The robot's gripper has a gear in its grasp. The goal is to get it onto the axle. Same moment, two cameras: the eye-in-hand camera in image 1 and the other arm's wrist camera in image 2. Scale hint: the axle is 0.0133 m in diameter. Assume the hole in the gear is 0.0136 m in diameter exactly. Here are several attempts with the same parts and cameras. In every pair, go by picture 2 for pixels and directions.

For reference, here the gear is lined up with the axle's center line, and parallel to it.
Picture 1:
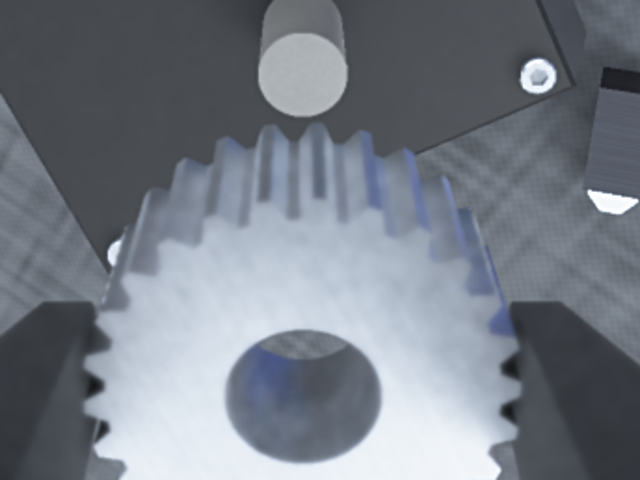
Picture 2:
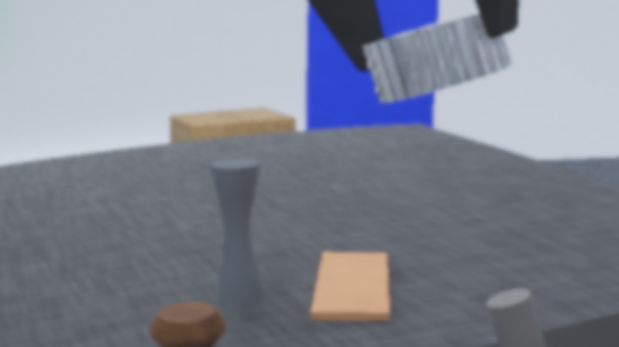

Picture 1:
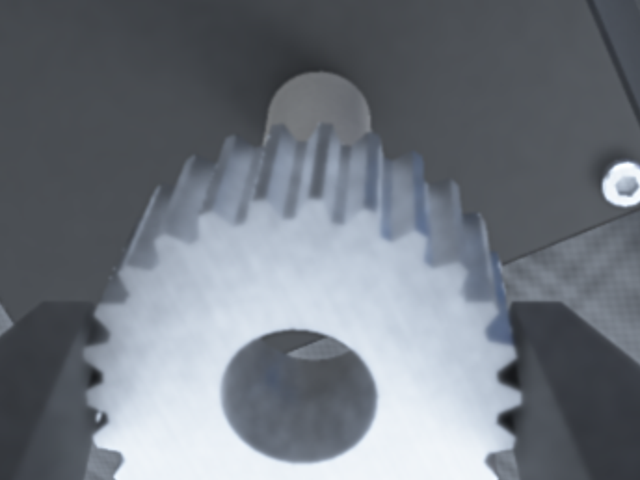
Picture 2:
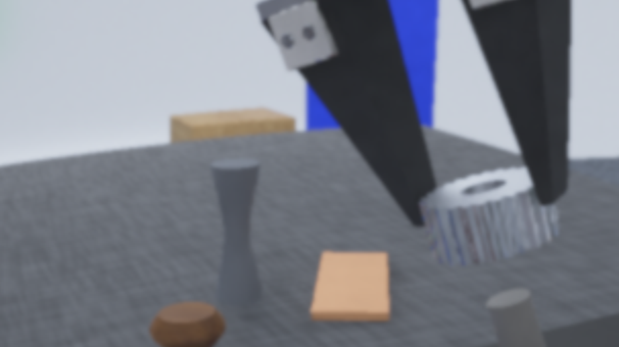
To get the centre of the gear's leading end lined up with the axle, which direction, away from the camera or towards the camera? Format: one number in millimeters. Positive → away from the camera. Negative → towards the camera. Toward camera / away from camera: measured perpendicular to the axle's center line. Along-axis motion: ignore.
-1.9
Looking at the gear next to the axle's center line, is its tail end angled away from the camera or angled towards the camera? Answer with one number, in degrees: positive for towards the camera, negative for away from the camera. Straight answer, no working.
1
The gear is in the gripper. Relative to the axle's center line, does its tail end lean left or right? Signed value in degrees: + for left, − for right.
-2
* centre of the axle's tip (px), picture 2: (508, 298)
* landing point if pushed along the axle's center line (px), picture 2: (511, 294)

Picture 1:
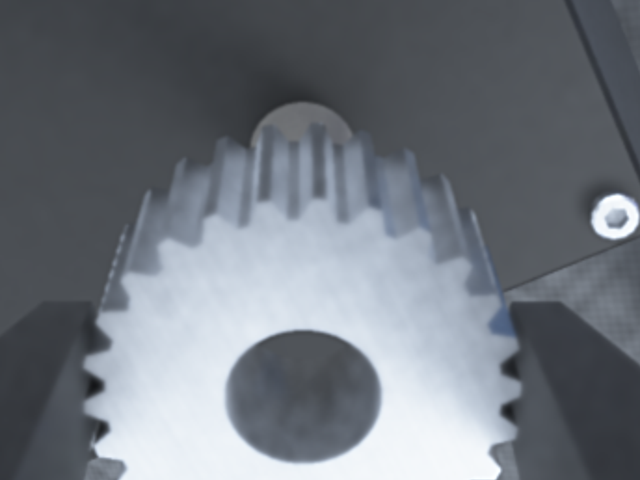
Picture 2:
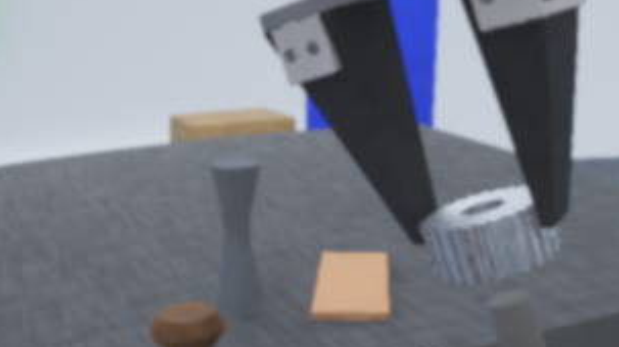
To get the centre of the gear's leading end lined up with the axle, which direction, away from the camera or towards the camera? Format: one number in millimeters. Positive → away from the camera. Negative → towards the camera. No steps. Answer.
0.0
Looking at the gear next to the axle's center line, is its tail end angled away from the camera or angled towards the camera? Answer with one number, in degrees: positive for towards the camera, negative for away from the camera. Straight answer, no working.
0
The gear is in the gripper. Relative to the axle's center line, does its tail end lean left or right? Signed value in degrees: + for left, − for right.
0
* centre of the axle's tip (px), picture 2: (508, 298)
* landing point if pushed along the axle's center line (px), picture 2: (508, 298)
